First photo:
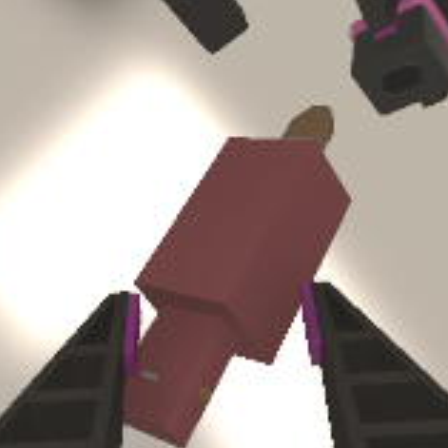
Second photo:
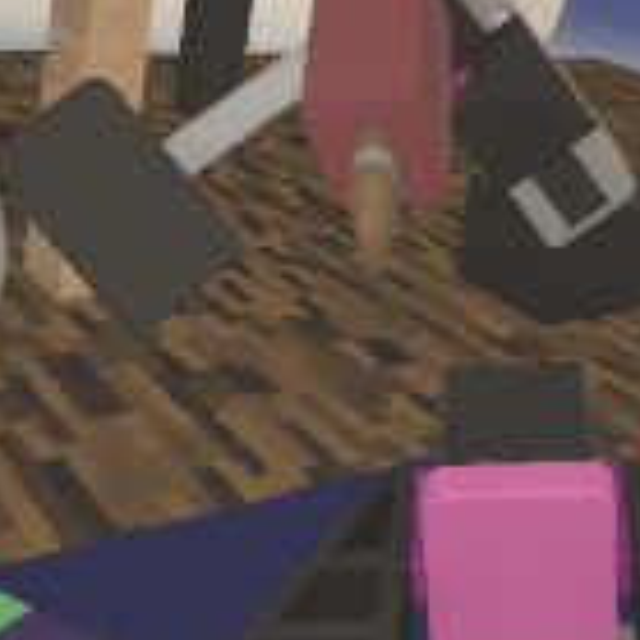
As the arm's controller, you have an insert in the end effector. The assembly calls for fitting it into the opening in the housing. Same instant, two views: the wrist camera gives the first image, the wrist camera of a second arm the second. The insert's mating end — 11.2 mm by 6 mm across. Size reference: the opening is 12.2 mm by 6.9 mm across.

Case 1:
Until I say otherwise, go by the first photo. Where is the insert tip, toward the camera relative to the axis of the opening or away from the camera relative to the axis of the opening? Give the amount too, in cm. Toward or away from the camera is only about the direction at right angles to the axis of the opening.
toward, 1.11 cm

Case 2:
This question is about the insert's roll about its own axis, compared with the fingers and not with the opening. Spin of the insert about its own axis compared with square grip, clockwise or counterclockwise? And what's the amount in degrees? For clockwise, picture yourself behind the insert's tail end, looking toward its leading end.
counterclockwise, 31°

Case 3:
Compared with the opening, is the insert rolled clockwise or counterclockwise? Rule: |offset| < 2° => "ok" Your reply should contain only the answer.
clockwise

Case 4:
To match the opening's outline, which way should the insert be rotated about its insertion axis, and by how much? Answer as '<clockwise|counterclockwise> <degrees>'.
counterclockwise 9

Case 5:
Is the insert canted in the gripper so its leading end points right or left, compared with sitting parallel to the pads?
right

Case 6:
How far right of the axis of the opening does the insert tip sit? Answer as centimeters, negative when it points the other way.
-1.90

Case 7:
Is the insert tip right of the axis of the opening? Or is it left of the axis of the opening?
left

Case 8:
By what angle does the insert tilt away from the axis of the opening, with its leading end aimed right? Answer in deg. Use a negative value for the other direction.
18

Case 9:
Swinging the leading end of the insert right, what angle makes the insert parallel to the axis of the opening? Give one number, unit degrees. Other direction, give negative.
-18

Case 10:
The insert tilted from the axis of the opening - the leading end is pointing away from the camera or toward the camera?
toward

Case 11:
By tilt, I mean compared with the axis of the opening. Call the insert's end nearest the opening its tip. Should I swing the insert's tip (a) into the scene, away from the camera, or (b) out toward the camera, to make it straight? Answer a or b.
a
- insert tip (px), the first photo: (321, 110)
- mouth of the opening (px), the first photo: (401, 80)
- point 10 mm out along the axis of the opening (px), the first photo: (401, 102)
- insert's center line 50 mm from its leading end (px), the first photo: (217, 293)
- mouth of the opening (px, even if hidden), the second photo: (515, 435)
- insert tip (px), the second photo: (372, 247)
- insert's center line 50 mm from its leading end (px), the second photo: (385, 15)
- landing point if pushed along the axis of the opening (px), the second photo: (351, 380)
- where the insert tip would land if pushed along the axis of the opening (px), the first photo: (332, 39)

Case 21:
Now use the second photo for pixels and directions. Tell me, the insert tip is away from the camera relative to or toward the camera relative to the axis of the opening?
toward

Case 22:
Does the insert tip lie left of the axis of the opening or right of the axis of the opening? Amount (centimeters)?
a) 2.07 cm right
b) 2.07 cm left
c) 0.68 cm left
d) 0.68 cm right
b

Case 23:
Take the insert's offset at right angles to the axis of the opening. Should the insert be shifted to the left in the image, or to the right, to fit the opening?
It should be shifted to the right.

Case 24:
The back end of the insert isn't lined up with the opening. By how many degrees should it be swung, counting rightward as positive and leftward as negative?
+2°

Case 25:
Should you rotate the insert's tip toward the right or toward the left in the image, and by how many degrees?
Toward the left, 2°
